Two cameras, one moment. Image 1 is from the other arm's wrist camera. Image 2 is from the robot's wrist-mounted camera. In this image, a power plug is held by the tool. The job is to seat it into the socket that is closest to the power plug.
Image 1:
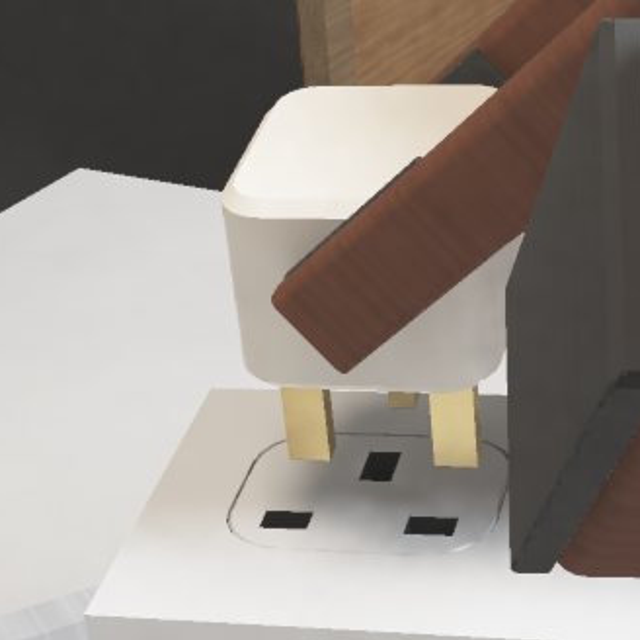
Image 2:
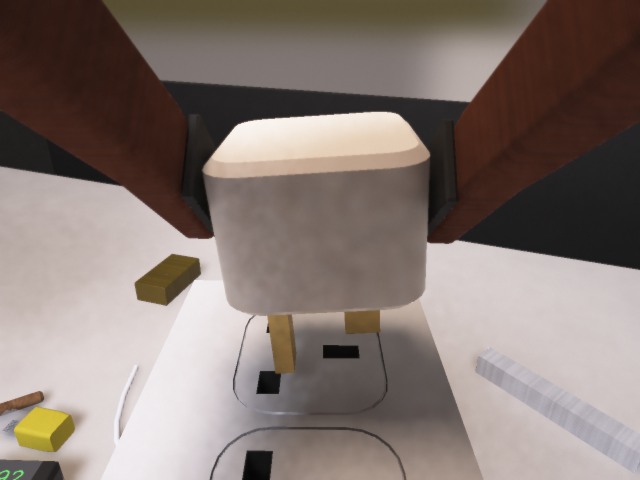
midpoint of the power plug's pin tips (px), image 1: (397, 422)
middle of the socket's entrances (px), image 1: (370, 490)
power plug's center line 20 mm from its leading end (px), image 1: (387, 307)
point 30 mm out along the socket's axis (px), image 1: (355, 311)
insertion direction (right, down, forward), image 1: [0.11, 0.85, 0.52]
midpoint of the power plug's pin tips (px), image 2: (330, 330)
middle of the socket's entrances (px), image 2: (311, 351)
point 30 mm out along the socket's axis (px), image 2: (311, 244)
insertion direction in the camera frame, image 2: [-0.01, 0.90, 0.44]
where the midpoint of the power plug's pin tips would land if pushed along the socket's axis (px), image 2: (329, 362)
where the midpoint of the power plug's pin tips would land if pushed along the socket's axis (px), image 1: (401, 476)
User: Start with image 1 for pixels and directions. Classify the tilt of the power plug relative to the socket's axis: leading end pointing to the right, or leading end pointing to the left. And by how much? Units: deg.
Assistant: 1° right
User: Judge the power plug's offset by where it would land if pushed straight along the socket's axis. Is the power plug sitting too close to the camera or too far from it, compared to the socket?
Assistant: Too far
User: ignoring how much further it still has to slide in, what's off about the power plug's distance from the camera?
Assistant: it's too far
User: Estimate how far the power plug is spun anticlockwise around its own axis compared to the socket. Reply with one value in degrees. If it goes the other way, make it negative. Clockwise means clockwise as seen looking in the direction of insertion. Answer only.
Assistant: -1
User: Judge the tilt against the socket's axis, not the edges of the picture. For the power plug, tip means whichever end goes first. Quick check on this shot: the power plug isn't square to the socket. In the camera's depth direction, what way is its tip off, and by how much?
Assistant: Away from the camera, 5°
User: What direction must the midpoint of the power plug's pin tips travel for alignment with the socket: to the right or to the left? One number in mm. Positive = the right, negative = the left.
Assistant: -4.9
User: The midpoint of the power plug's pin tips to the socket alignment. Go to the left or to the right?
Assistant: left
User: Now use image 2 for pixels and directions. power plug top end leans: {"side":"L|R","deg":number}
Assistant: {"side":"L","deg":5}
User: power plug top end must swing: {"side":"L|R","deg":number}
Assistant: {"side":"R","deg":5}
